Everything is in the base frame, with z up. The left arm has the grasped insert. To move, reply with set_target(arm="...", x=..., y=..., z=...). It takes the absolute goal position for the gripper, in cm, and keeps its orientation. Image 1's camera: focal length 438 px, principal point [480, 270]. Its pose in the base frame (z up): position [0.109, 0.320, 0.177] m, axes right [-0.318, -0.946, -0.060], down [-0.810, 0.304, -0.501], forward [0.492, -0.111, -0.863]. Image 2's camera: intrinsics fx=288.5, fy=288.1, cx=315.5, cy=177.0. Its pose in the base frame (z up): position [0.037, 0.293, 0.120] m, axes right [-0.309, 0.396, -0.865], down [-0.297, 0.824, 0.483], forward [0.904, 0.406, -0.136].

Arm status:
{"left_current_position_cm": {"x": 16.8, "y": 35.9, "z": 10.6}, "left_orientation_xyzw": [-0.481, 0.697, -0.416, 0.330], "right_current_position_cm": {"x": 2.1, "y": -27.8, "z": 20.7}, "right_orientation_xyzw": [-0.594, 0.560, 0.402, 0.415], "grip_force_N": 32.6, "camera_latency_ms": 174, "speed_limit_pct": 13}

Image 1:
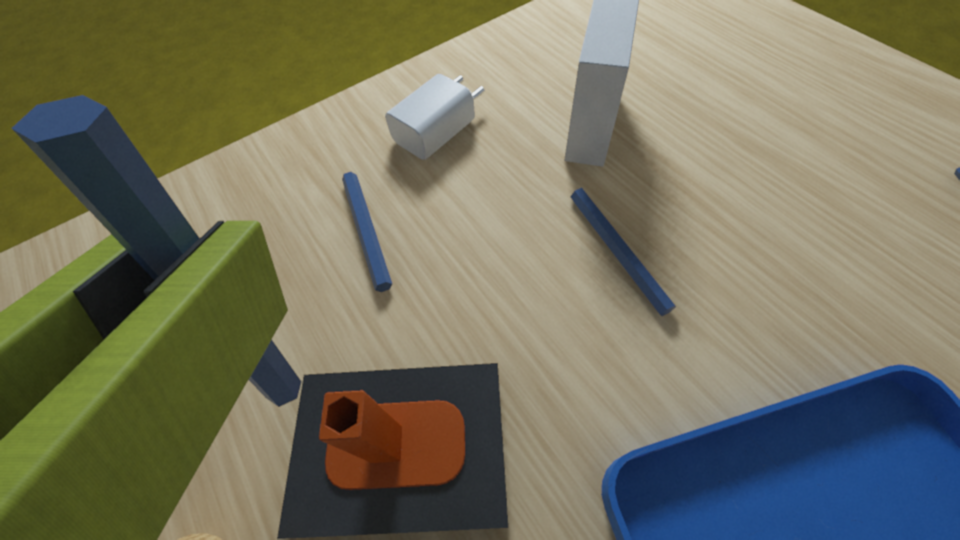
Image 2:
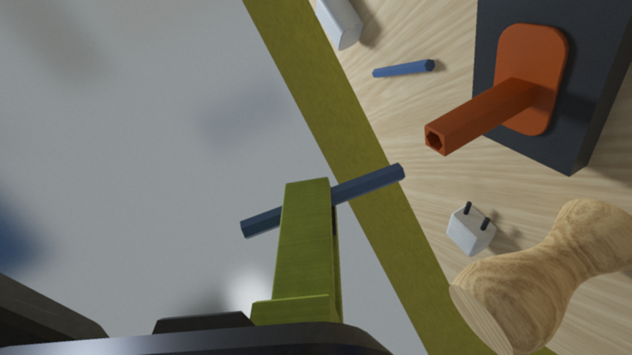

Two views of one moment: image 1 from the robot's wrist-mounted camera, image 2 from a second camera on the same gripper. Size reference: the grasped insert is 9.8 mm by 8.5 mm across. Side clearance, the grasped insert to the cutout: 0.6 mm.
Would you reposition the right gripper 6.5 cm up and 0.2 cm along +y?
set_target(arm="right", x=2.1, y=-27.6, z=27.2)

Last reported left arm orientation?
[-0.481, 0.697, -0.416, 0.330]
